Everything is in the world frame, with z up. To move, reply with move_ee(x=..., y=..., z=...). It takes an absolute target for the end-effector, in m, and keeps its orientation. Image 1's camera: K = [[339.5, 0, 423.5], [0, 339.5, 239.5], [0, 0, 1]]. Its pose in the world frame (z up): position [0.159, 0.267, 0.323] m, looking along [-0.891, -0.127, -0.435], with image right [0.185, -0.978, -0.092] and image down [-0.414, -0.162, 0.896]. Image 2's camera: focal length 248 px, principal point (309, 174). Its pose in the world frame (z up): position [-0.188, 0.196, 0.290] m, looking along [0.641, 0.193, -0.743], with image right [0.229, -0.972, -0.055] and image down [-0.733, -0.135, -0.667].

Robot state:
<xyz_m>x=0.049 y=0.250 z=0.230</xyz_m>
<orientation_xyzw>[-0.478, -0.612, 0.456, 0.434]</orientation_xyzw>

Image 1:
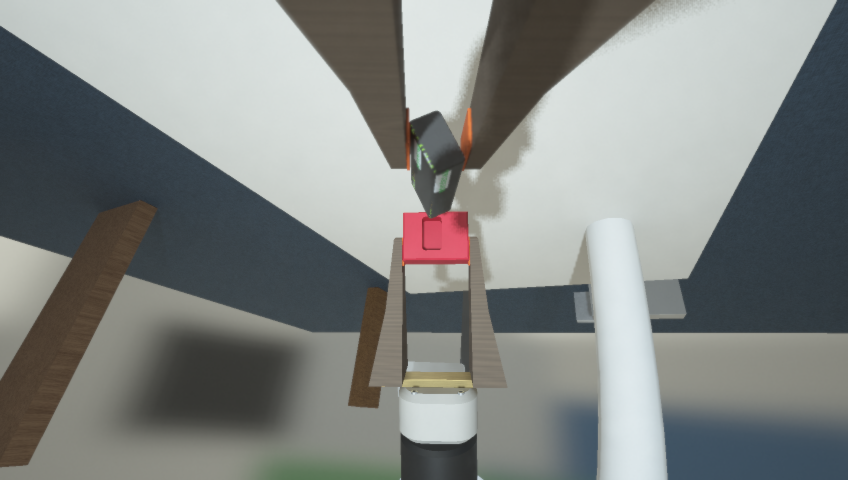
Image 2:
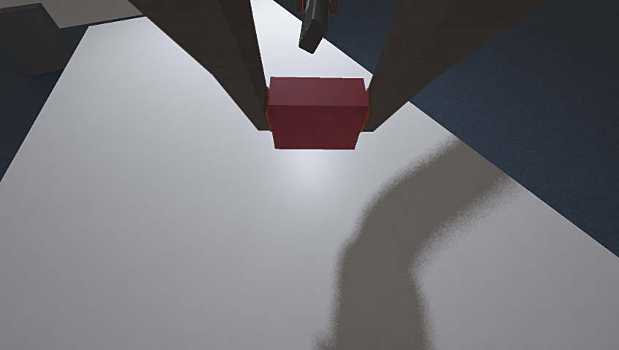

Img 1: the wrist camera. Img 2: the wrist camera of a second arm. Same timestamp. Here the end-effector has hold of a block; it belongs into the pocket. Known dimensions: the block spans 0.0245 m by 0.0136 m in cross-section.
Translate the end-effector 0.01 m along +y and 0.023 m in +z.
move_ee(x=0.049, y=0.260, z=0.253)

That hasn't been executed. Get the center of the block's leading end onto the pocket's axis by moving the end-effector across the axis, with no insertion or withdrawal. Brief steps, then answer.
Now at x=0.049 y=0.250 z=0.230
Move by x=-0.001 y=0.002 z=0.003
x: 0.049 - 0.001 = 0.048
y: 0.250 + 0.002 = 0.252
z: 0.230 + 0.003 = 0.233
=> move_ee(x=0.048, y=0.252, z=0.233)
